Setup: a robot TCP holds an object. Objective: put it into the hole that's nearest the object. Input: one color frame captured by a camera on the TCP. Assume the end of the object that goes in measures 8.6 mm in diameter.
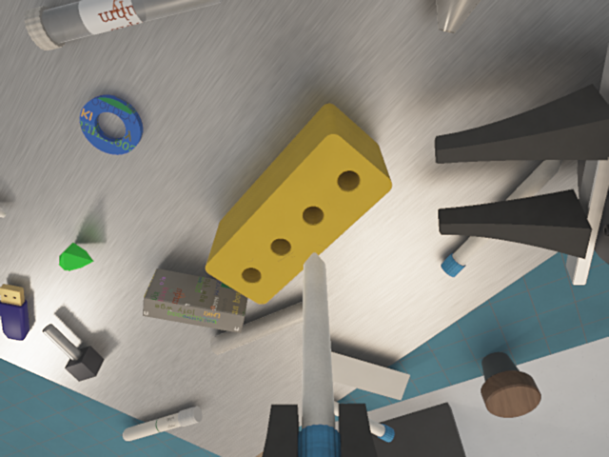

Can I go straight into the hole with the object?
Yes. It's lined up and straight, so guide it straight in.

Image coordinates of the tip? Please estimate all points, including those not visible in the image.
(314, 254)

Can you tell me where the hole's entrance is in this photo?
(313, 215)

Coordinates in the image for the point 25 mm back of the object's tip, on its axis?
(315, 297)

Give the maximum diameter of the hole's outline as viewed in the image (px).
22 px

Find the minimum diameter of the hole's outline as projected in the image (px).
18 px

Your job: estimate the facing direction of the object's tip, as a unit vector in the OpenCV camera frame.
[0.01, -0.55, 0.83]

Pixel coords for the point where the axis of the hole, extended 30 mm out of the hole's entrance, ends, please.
(313, 255)

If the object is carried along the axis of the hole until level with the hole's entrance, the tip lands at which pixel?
(313, 215)

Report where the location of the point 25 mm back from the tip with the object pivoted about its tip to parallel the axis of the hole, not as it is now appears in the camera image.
(315, 297)
